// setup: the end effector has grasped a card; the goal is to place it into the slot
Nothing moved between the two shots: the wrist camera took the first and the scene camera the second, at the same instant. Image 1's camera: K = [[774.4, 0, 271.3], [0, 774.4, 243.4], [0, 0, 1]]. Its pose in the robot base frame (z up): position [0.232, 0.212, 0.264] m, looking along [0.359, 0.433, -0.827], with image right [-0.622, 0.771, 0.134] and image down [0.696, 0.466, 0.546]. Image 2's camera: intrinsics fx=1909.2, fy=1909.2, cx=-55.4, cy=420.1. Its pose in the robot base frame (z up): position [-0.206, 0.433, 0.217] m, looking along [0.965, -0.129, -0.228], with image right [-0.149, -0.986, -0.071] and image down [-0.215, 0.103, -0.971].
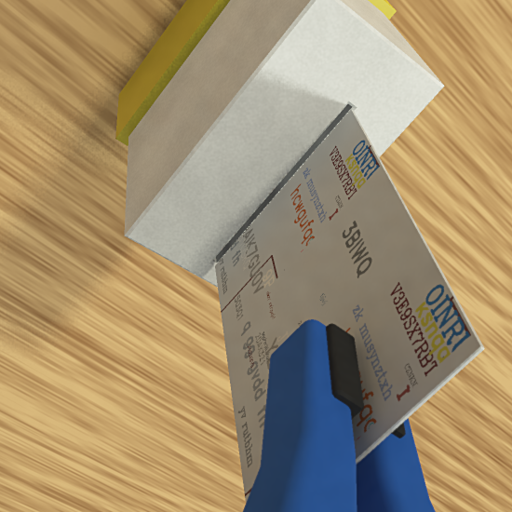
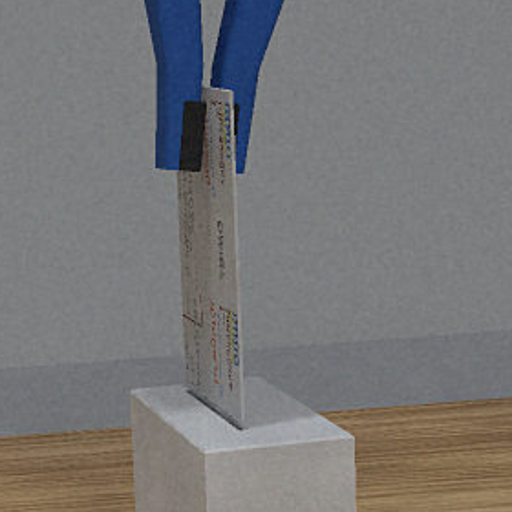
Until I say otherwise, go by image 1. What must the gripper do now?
It's lined up and straight, so slide it straight in.
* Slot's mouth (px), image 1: [279, 188]
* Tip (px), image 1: [280, 191]
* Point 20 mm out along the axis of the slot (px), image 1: [291, 231]
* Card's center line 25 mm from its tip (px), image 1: [297, 247]
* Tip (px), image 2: [213, 401]
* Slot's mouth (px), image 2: [213, 407]
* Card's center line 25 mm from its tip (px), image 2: [210, 311]
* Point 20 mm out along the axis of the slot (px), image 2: [210, 336]
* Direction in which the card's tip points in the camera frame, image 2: [0.07, 0.97, 0.23]
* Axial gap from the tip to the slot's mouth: 2 mm
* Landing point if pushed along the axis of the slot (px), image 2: [214, 407]
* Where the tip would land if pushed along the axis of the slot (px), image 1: [279, 188]
